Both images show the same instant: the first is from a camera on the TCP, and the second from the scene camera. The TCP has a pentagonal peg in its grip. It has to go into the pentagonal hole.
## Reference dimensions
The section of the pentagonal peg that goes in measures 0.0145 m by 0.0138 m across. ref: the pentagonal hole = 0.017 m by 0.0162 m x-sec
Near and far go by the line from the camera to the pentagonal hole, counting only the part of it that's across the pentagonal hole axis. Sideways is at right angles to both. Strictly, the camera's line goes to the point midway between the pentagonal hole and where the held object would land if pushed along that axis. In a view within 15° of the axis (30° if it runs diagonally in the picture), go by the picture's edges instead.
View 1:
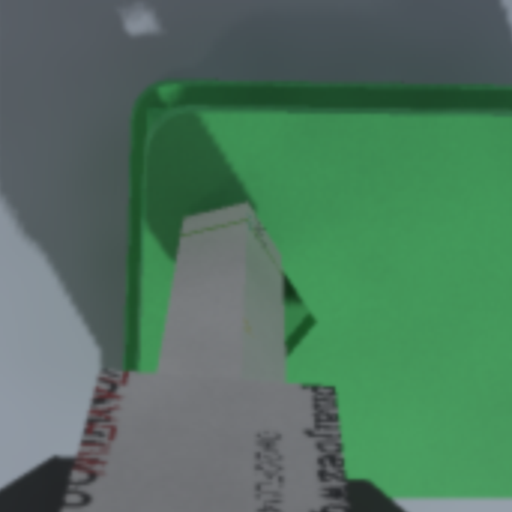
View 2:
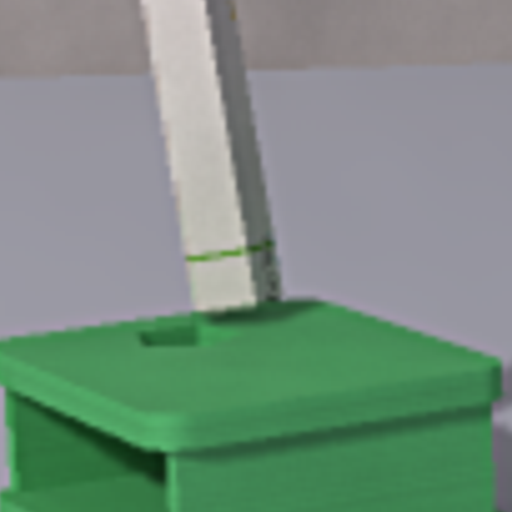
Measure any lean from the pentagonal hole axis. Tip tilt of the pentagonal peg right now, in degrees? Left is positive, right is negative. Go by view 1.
-9.7°

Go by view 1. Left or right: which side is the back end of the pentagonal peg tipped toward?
Left

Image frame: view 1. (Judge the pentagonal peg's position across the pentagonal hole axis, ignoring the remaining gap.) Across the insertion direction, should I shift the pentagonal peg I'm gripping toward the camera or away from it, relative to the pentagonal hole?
I should shift it away from the camera.

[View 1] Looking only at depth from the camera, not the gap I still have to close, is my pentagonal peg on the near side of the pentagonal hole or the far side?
It's on the near side.
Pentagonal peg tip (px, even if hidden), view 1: (226, 250)
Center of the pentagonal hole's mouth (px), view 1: (255, 321)
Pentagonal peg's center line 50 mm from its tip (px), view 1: (215, 398)
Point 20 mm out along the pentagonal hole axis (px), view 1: (280, 369)
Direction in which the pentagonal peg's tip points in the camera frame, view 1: [0.09, -0.43, 0.90]
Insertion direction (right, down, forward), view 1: [-0.07, -0.38, 0.92]
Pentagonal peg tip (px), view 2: (236, 307)
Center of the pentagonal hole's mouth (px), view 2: (186, 335)
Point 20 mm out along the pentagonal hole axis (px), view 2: (180, 207)
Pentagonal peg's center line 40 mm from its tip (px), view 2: (193, 53)
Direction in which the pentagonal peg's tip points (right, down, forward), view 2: [0.16, 0.98, 0.09]
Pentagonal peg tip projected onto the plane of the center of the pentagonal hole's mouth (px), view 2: (237, 321)
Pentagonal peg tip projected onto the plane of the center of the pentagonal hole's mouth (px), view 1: (224, 246)
